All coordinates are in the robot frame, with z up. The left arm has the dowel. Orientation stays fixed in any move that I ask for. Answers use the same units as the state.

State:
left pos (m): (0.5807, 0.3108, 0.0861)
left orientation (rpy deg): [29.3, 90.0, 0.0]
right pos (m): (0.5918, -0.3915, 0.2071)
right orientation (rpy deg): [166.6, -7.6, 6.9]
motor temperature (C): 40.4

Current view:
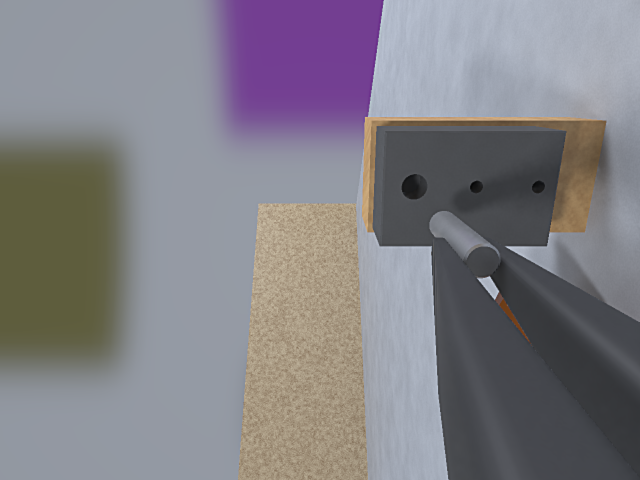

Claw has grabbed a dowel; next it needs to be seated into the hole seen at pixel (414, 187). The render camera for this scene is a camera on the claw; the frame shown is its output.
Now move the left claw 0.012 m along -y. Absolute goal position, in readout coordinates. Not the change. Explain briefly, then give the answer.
Now at (0.5807, 0.3108, 0.0861)
Move by (0.0000, -0.0120, 0.0000)
x: 0.5807 + 0.0000 = 0.5807
y: 0.3108 - 0.0120 = 0.2988
z: 0.0861 + 0.0000 = 0.0861
Answer: (0.5807, 0.2988, 0.0861)
